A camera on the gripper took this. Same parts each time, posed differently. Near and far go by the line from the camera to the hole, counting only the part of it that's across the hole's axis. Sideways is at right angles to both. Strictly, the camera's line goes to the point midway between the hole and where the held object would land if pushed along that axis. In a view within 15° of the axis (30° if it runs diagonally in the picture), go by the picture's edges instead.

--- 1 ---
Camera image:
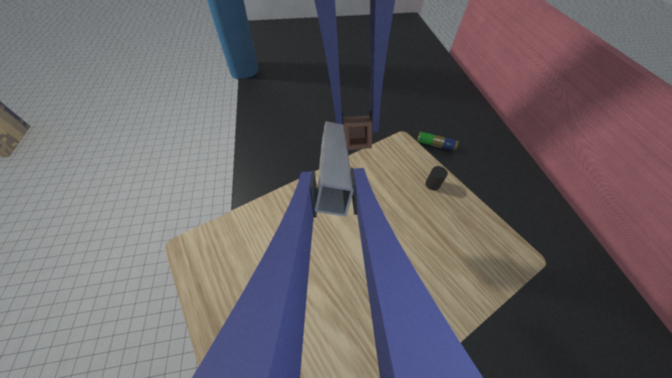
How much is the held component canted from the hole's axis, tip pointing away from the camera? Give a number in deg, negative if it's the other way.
0
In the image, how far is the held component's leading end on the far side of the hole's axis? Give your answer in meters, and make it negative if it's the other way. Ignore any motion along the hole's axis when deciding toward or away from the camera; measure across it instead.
-0.0152
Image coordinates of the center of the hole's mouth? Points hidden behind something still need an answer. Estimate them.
[358, 136]
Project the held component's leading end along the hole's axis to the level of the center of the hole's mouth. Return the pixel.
[332, 124]

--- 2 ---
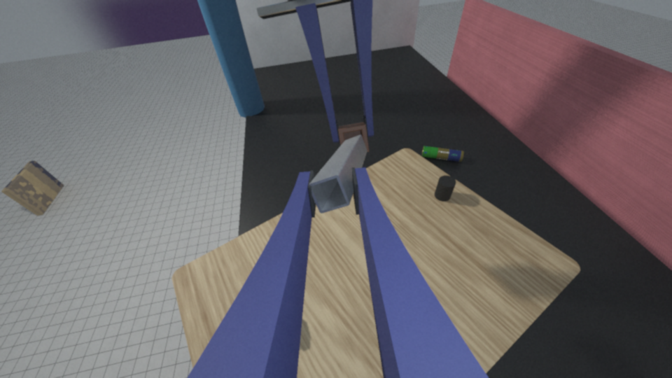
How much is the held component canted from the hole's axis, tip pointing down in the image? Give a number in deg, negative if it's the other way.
-1
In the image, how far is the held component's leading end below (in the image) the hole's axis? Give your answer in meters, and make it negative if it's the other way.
0.0000
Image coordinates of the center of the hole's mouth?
[353, 140]
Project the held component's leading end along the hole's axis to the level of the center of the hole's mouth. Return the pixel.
[353, 140]

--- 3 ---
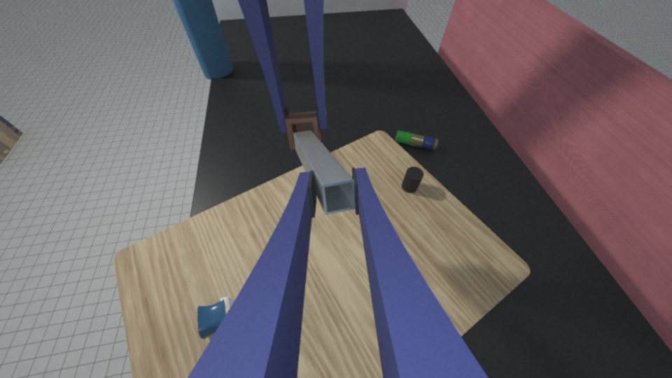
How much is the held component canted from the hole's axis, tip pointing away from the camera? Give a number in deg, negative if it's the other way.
8
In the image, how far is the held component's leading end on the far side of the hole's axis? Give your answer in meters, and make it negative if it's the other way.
0.0046
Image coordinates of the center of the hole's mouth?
[303, 133]
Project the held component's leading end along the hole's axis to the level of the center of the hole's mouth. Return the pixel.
[304, 140]

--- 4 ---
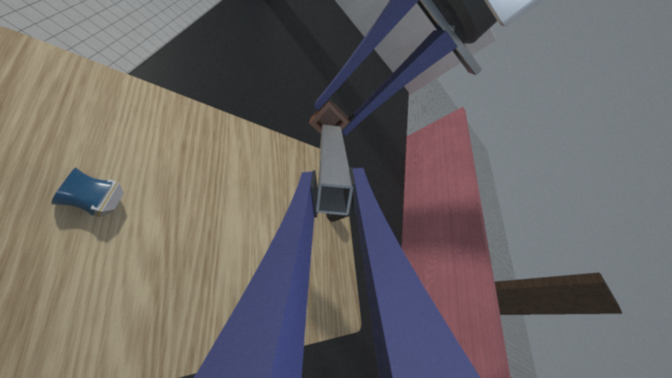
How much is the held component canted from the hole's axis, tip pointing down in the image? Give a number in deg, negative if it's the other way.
0
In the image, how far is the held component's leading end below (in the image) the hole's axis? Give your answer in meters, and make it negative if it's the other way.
0.0051
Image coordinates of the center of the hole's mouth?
[329, 123]
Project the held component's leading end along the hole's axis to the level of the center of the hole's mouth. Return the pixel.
[330, 129]

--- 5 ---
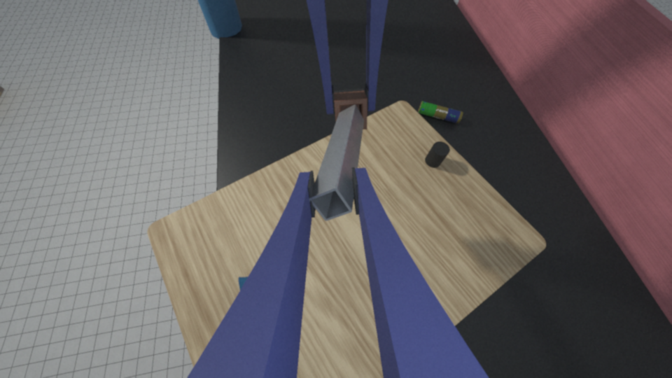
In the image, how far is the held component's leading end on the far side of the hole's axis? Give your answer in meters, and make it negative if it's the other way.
0.0001
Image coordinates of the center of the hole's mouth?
[351, 115]
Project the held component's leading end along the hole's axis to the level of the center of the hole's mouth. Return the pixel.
[351, 115]

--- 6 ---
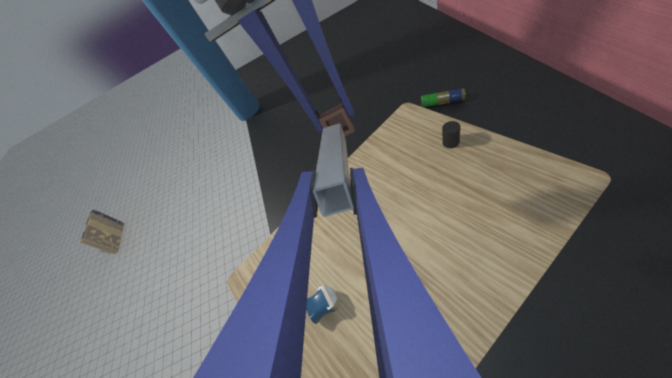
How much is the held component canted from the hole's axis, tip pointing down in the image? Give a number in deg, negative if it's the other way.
0
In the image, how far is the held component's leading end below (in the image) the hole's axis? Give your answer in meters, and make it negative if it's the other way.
-0.0016
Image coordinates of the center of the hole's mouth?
[337, 125]
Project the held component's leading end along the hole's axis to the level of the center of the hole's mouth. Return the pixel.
[334, 124]

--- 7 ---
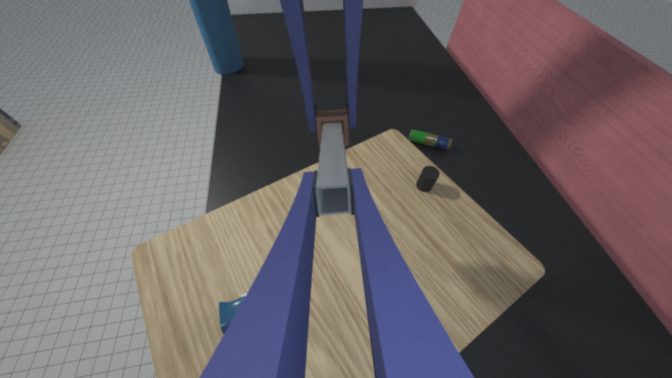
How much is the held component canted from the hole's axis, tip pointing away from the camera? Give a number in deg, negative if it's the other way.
0
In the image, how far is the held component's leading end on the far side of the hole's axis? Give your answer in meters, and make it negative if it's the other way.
0.0000
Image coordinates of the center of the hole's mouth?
[332, 132]
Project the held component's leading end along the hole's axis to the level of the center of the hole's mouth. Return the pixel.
[332, 132]

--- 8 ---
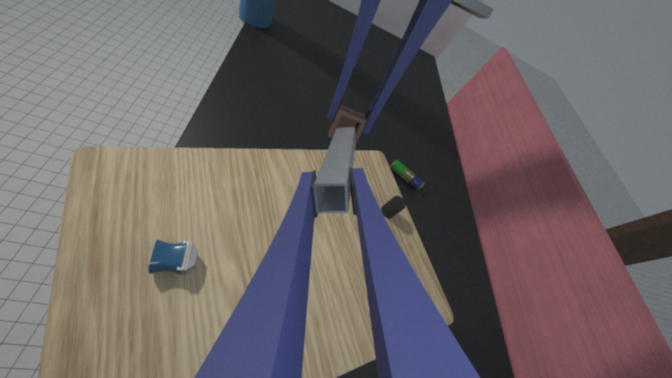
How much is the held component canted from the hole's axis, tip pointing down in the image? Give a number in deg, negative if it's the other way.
2
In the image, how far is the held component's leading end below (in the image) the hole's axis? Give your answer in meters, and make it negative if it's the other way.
0.0030
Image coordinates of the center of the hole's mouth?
[347, 129]
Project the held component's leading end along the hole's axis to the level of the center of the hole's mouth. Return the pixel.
[346, 132]
